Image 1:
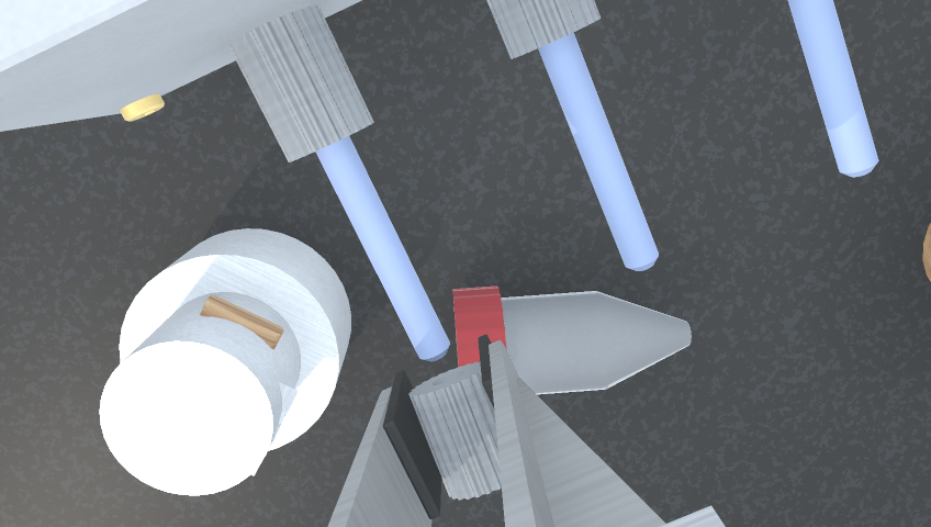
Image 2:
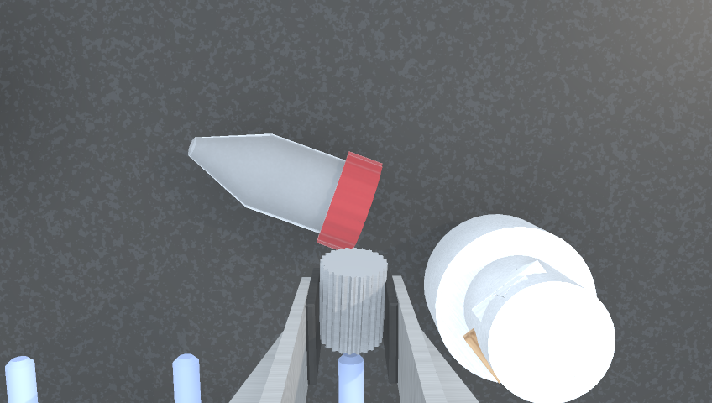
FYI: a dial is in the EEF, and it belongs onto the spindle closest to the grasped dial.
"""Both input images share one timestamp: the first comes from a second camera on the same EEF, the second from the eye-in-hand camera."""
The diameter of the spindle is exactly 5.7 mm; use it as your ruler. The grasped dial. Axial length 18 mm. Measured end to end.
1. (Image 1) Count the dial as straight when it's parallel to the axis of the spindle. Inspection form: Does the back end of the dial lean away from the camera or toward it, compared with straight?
The back end leans 12° toward the camera.
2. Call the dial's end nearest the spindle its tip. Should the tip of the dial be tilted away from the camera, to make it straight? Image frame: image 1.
No
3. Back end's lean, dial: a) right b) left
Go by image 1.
b
